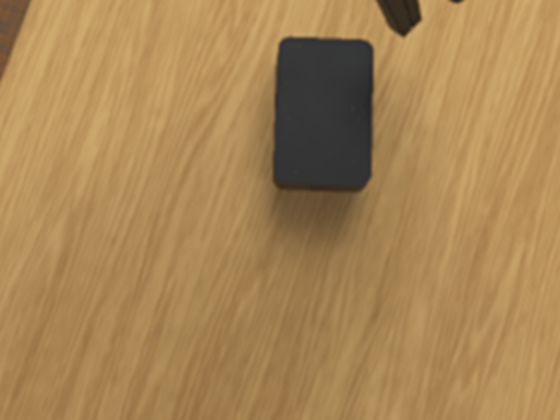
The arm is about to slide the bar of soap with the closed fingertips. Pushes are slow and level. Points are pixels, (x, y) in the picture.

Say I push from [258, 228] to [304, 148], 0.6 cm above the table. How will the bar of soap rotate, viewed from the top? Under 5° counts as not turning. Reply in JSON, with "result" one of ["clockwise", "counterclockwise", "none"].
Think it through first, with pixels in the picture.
In the picture, it goes mostly up.
The center of mass is at [322, 114].
The push's line passes through the center of mass.
Pushing up, through the center of mass, slides it with almost no turn.
Answer: {"result": "none"}
